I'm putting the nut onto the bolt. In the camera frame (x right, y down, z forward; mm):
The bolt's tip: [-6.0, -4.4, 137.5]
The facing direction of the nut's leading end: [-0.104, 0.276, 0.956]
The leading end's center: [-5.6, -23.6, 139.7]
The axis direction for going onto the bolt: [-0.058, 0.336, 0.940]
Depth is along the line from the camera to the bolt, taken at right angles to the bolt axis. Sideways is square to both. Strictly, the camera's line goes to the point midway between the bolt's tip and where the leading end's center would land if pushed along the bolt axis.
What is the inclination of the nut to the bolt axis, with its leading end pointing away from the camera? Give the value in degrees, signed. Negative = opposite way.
3

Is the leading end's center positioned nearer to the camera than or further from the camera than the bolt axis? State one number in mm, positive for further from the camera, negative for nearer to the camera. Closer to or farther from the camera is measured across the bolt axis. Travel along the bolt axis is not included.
18.8

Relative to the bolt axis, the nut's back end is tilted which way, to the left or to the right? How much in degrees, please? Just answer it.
Right, 3°
